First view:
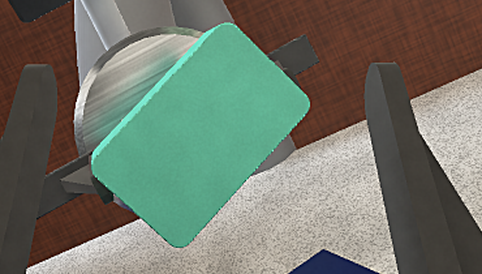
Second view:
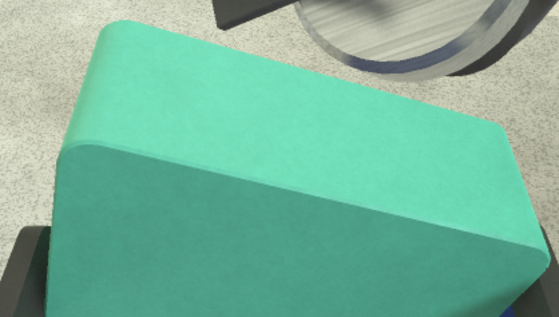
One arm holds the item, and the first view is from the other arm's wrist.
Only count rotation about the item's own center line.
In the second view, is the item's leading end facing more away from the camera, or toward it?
away
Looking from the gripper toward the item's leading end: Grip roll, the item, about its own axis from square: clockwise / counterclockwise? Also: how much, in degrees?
18° clockwise
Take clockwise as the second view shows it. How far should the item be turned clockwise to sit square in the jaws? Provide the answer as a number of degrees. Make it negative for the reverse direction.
-18
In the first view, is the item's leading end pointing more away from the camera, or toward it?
toward
